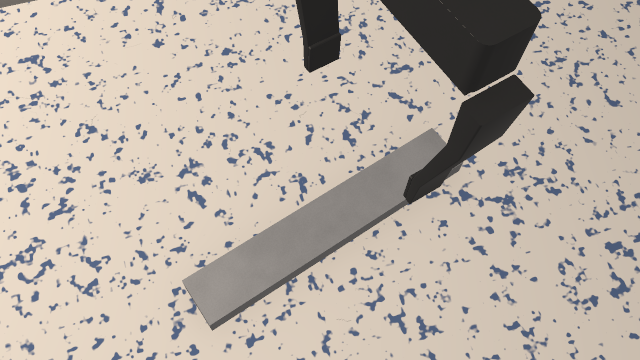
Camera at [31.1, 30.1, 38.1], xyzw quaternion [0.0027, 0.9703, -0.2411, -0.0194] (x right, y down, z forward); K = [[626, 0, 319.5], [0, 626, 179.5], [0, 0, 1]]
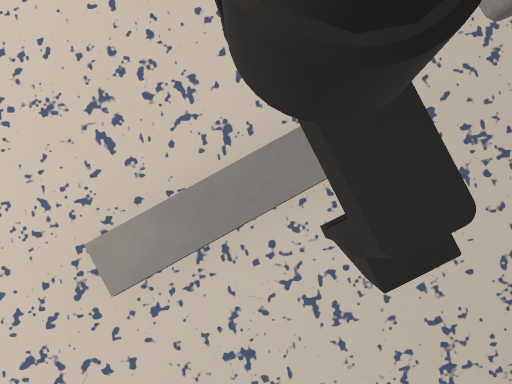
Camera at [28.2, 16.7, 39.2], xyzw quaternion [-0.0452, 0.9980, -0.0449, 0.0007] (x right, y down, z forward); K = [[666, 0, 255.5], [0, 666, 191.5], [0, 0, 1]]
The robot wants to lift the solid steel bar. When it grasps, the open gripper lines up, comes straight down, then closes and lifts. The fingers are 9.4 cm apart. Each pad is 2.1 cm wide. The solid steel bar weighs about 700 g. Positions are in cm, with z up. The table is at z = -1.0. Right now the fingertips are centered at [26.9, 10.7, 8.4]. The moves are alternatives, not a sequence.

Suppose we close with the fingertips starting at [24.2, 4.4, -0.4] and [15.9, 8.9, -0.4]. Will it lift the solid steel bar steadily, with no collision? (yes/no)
no

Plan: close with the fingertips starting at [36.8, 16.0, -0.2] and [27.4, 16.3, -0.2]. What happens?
A finger hits the solid steel bar on the way in.

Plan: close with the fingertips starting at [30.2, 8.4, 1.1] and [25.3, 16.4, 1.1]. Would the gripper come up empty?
Yes

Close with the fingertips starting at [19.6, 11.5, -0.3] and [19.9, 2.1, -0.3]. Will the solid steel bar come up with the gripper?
No

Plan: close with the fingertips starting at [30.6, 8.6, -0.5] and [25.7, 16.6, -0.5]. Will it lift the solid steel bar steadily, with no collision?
Yes

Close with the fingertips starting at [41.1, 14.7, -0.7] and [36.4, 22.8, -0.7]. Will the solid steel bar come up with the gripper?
No.

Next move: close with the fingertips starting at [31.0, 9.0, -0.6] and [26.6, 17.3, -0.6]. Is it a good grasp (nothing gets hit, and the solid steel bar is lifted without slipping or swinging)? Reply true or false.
true
